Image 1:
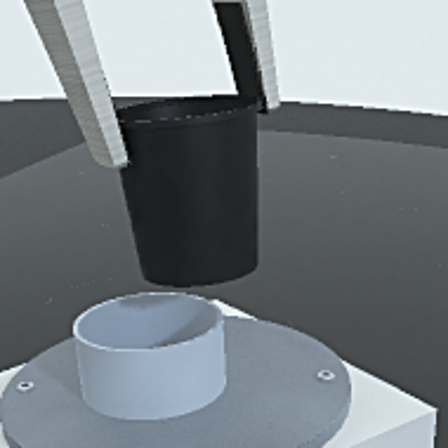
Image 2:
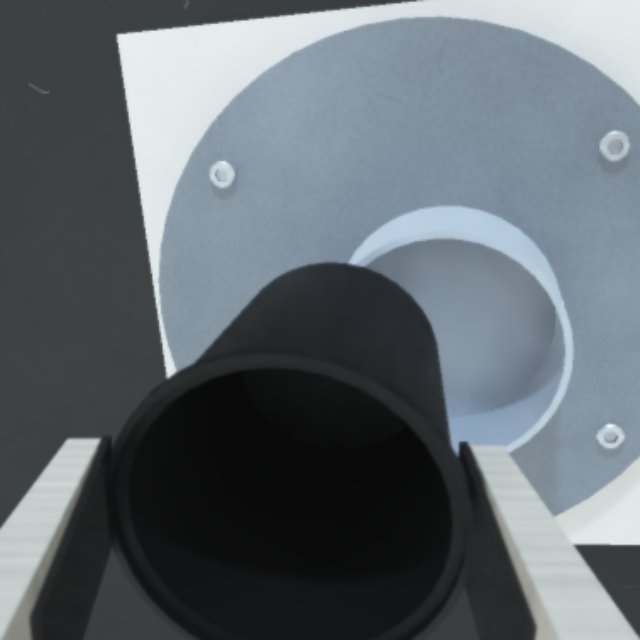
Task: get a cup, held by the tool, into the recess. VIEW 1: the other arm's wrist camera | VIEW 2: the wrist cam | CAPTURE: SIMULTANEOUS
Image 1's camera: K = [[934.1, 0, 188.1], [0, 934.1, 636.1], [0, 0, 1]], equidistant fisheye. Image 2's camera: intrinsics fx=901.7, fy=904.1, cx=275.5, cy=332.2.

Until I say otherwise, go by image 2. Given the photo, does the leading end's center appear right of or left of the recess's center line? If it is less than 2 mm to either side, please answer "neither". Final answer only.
left

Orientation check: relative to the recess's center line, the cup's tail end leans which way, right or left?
right

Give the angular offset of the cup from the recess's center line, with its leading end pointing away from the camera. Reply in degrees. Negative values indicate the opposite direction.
-3

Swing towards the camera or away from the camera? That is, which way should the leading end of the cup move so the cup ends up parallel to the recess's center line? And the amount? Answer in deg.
3° away

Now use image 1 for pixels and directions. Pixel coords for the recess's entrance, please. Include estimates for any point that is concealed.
[147, 319]

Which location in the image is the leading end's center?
[199, 267]

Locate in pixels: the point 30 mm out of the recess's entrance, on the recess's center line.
[138, 225]

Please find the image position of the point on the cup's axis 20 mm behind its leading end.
[192, 204]

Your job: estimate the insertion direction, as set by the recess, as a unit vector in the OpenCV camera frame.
[0.07, 0.74, 0.67]

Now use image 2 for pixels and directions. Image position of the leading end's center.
[334, 360]

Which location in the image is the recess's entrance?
[442, 354]

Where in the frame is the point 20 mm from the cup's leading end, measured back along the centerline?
[317, 414]

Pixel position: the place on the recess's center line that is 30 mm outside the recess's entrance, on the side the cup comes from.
[435, 423]

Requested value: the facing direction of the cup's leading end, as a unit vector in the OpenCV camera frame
[0.18, -0.37, 0.91]

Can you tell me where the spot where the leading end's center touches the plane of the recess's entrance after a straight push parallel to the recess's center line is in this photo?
[345, 335]

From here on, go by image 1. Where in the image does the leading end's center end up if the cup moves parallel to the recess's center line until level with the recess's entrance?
[202, 308]

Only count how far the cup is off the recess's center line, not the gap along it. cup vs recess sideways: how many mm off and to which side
17 mm, right

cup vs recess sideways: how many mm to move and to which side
17 mm, left
